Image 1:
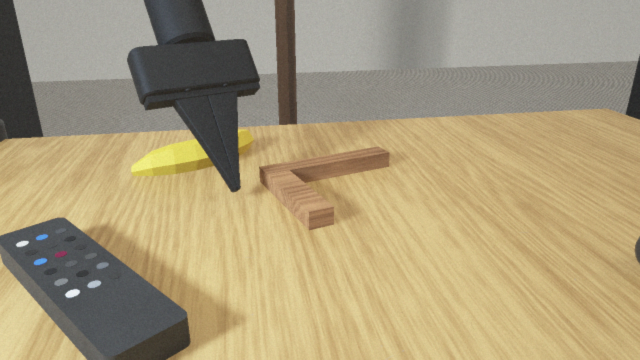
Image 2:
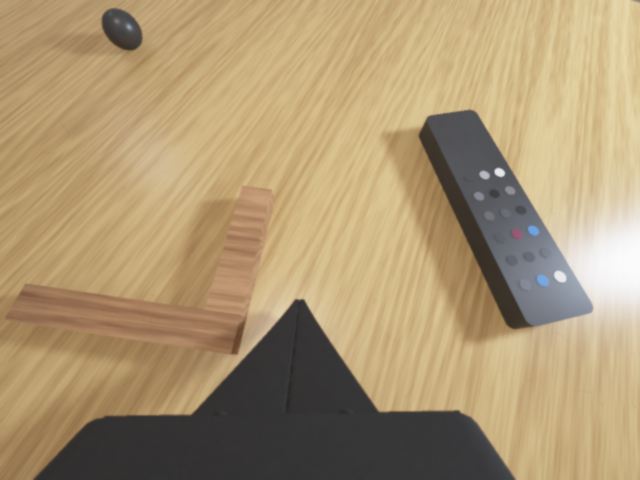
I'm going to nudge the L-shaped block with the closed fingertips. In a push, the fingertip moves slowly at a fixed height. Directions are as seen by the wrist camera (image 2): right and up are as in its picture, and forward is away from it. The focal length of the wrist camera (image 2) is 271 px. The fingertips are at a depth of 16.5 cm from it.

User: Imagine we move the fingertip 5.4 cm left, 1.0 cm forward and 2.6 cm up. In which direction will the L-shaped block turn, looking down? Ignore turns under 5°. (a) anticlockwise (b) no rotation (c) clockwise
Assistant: a

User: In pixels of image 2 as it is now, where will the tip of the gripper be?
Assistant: (216, 262)

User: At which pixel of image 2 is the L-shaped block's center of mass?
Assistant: (180, 288)

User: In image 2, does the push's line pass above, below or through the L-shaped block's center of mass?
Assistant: Above it
